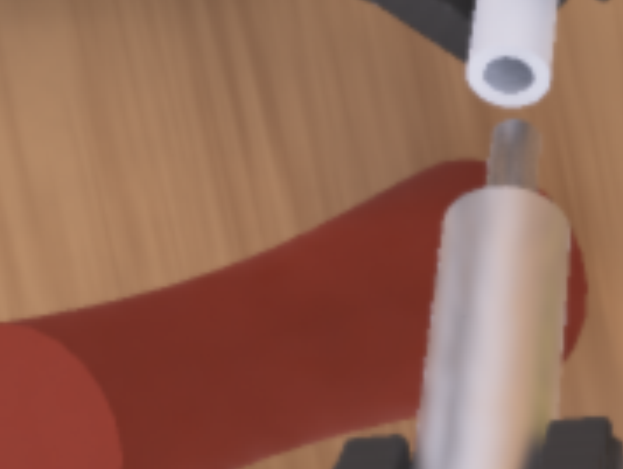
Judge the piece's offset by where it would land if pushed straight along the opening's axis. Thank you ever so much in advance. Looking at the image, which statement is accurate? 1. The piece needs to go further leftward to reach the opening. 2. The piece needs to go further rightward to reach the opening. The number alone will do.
1
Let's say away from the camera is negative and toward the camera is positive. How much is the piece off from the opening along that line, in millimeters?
-1.1 mm
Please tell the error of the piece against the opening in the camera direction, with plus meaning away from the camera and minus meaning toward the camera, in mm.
+1.1 mm
